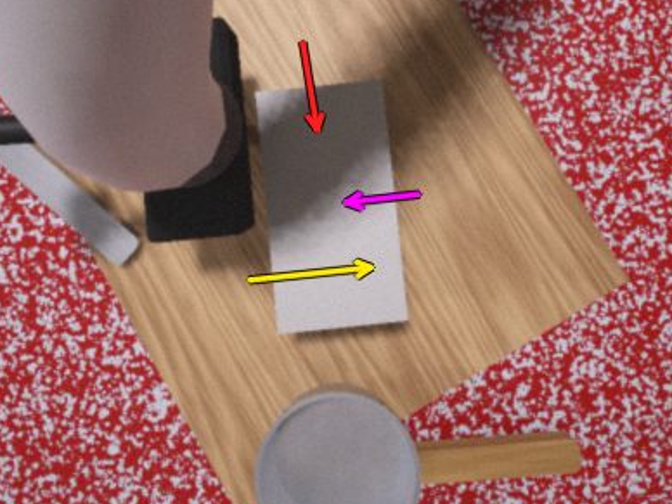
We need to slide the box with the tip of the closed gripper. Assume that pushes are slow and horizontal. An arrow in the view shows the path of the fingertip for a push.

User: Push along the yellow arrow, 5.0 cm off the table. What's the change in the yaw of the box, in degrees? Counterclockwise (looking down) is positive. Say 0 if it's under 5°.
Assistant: 40
